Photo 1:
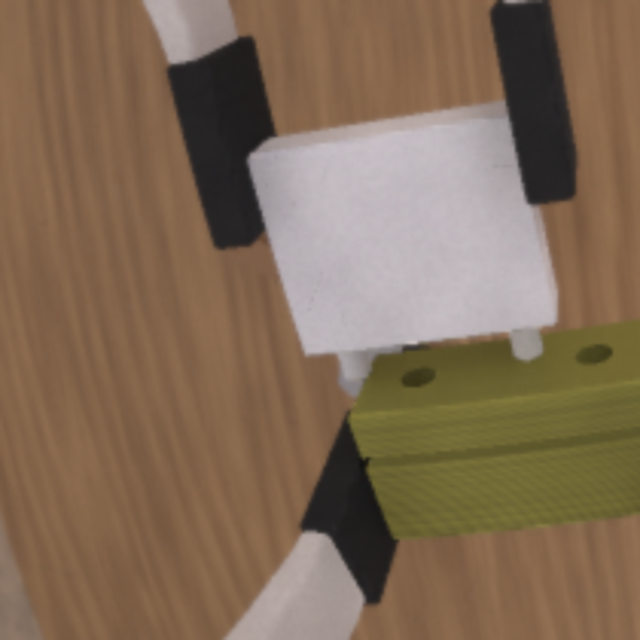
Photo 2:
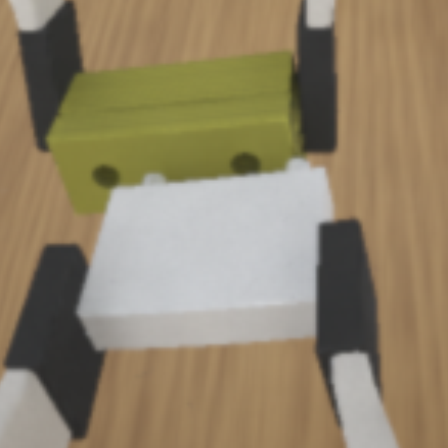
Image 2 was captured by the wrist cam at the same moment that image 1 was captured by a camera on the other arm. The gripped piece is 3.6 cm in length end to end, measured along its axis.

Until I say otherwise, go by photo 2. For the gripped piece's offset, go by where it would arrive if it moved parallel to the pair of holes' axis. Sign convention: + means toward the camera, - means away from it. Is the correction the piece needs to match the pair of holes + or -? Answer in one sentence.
The correction is -.
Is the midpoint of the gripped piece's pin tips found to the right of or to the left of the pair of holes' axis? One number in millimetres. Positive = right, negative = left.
+8.7
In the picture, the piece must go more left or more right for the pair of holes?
More left
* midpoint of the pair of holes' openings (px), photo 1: [505, 366]
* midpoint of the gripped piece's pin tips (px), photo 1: [442, 366]
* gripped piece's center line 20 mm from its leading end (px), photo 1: [407, 237]
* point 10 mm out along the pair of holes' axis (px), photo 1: [488, 304]
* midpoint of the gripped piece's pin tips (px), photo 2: [225, 173]
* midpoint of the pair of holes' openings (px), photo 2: [174, 171]
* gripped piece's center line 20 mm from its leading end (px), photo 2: [213, 254]
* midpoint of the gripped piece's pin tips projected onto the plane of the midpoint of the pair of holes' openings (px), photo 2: [226, 170]
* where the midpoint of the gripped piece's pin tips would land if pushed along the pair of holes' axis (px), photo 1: [444, 371]
